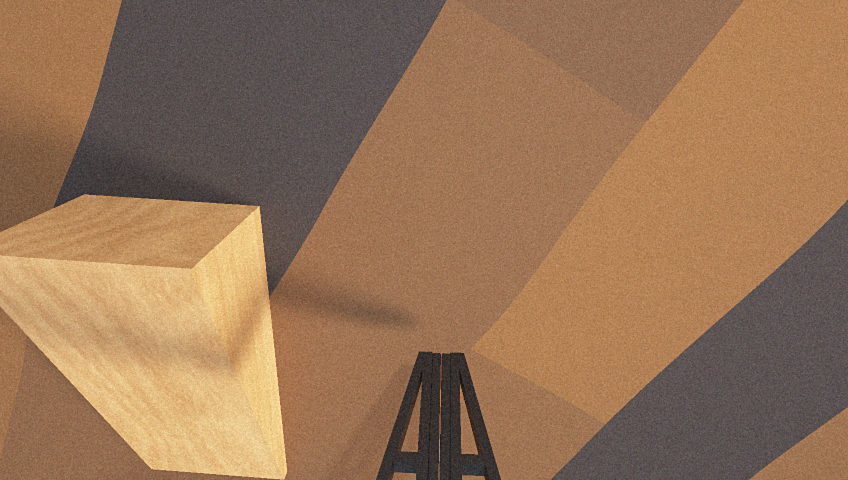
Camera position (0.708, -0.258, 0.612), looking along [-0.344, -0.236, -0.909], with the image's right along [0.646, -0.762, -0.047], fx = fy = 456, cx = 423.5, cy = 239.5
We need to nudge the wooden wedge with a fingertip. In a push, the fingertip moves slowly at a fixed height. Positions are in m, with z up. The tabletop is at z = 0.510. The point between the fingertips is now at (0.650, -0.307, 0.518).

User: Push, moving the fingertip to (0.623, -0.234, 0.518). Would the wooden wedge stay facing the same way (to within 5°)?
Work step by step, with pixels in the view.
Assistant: The push goes from (441, 357) to (136, 256).
In the view, it goes mostly left.
The center of mass is at (171, 340). Projected to the push's height, it's at (177, 333).
The push's line passes above the center of mass.
Pushing left, above the center of mass, turns it counterclockwise.
Answer: No
